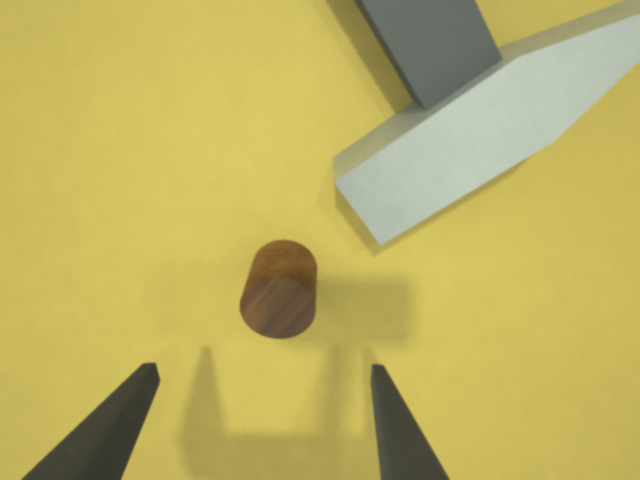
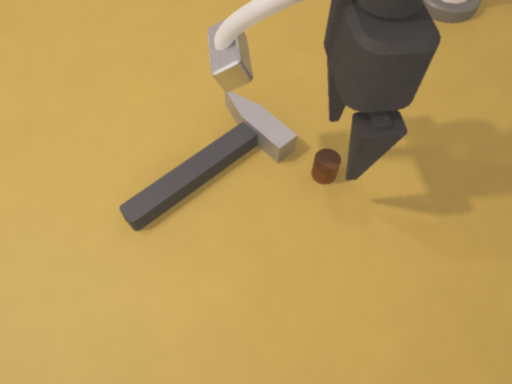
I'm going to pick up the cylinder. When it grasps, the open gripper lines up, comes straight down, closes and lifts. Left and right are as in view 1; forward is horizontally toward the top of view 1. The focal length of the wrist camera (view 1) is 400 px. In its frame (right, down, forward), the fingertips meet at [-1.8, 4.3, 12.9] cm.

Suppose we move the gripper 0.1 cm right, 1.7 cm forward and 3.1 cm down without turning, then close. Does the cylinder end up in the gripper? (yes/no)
yes

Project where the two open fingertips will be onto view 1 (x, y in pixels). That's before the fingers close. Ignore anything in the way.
[182, 277] and [368, 278]

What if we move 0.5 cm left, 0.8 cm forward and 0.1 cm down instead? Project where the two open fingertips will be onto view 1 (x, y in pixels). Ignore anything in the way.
[138, 350] and [356, 352]

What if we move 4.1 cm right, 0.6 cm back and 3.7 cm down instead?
[292, 314] and [460, 315]

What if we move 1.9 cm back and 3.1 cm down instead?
[194, 350] and [360, 351]

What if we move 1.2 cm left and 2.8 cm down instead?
[154, 317] and [332, 318]

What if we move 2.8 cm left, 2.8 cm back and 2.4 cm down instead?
[124, 377] and [292, 379]
